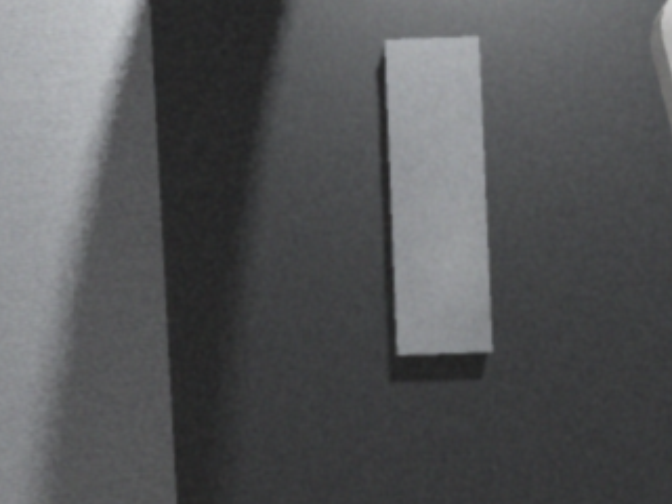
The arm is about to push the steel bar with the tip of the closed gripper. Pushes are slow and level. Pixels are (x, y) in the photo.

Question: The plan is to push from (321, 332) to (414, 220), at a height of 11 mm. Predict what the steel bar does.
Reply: It slides, and turns counterclockwise by about 10° (seen from above).
